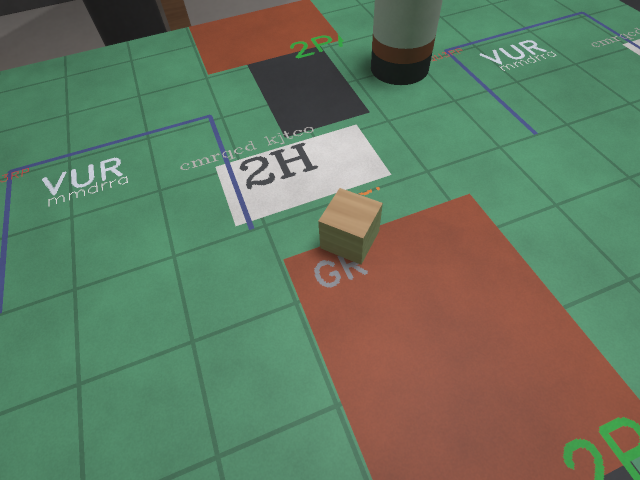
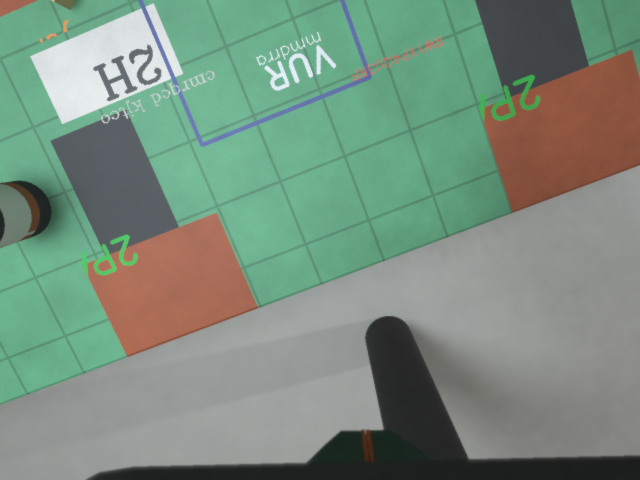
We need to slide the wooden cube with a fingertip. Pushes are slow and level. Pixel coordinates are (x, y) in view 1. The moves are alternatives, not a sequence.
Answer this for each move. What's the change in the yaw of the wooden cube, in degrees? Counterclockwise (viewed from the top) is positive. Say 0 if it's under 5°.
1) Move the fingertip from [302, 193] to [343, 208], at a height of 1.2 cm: -42
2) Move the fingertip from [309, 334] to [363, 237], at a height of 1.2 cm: 30
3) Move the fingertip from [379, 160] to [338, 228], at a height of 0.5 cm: 30
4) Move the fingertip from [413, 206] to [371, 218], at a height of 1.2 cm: 0
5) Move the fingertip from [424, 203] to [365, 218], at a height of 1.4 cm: 0
